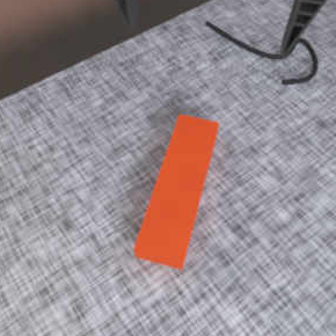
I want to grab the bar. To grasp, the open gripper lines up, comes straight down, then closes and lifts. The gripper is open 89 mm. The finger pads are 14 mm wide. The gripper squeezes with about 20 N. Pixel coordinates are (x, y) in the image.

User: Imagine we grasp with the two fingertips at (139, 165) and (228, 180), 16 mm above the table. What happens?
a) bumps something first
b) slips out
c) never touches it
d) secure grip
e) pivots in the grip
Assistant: d
